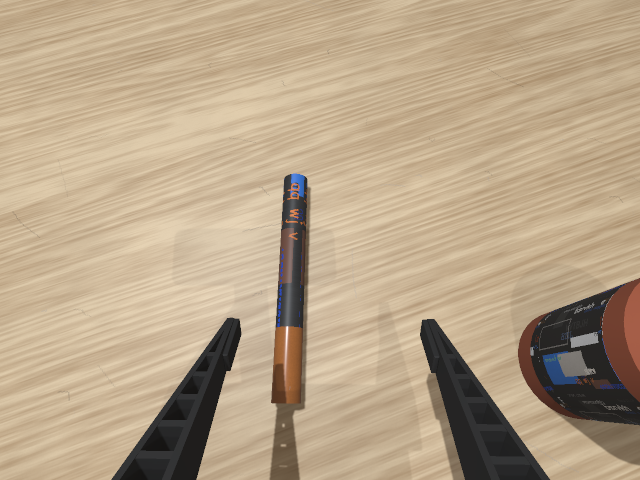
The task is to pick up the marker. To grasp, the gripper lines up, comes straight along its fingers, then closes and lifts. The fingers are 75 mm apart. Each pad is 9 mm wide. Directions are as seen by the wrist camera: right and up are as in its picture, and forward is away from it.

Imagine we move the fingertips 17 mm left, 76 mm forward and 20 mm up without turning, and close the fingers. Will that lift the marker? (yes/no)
yes
